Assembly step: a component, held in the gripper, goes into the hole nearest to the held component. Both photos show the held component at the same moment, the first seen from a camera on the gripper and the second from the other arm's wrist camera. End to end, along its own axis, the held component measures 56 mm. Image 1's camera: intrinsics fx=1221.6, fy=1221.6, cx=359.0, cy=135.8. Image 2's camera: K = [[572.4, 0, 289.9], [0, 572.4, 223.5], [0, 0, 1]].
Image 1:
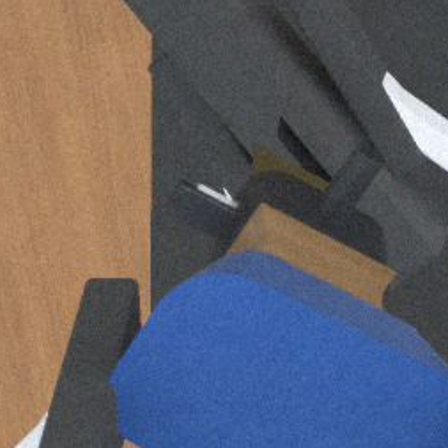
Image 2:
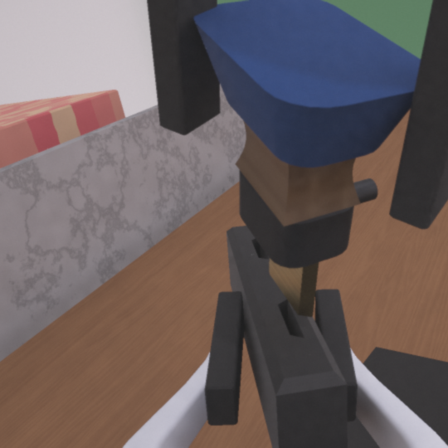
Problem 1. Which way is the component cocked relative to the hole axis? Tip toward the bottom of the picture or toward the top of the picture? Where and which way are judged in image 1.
up

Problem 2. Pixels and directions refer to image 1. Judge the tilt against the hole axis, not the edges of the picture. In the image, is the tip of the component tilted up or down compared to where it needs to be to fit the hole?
up

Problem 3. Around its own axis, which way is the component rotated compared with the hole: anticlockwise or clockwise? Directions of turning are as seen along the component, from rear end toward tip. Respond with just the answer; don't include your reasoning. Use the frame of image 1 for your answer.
anticlockwise

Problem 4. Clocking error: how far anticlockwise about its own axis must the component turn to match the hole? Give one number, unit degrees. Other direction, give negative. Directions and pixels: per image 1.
-16

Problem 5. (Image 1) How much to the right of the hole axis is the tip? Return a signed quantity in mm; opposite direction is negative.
-0.1

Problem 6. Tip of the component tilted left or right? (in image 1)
Left

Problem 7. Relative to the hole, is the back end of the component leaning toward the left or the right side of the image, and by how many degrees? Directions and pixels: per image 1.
Toward the right side, 14 degrees
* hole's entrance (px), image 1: (311, 165)
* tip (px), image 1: (300, 175)
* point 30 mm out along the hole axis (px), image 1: (256, 216)
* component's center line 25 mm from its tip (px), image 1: (299, 264)
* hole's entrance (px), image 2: (289, 318)
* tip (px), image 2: (287, 292)
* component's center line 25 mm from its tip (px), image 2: (294, 199)
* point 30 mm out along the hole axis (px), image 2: (283, 186)
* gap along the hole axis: 6.3 mm
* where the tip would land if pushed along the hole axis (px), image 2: (289, 318)
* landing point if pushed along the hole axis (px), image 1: (310, 165)
